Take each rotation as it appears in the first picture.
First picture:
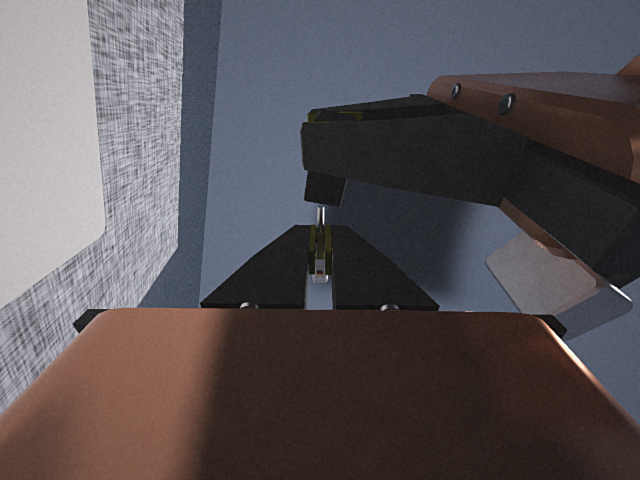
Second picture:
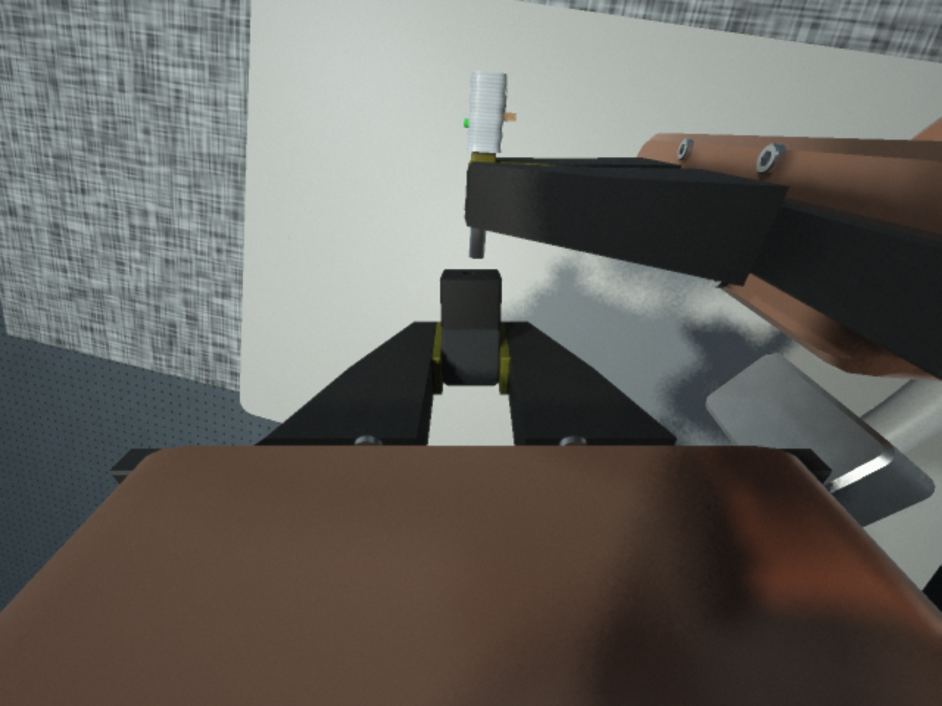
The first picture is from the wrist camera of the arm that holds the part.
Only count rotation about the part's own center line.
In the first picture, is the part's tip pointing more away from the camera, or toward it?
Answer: toward
